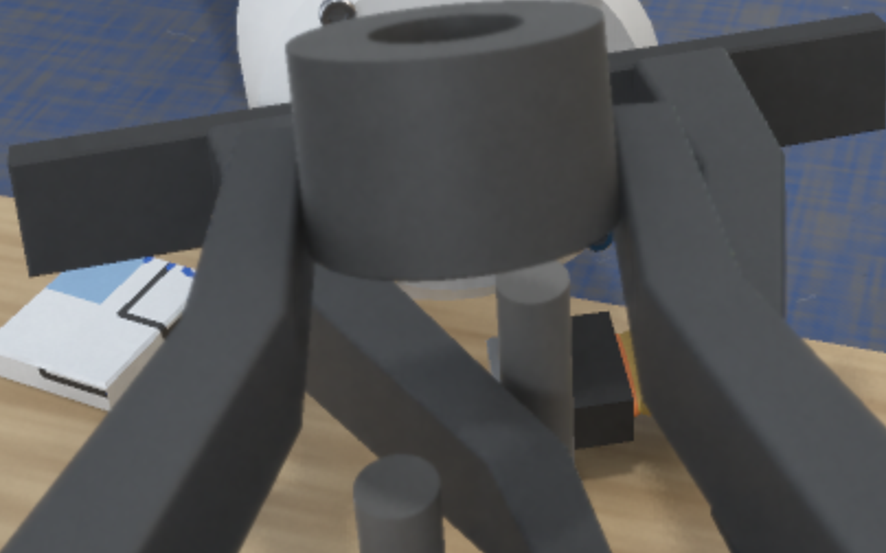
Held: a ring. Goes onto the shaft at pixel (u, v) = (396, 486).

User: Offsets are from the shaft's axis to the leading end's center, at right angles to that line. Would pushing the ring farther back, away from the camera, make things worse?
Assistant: Yes

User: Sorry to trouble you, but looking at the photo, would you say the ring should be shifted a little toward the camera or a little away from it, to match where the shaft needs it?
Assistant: toward

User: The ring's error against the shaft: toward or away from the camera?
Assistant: Away

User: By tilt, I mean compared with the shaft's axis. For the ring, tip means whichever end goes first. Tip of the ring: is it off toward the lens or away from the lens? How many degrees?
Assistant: Toward the lens, 21°

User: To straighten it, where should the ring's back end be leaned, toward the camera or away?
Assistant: It should be leaned toward the camera.

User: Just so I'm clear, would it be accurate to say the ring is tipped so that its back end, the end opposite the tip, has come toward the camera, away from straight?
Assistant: No

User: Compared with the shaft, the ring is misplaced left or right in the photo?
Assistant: Right
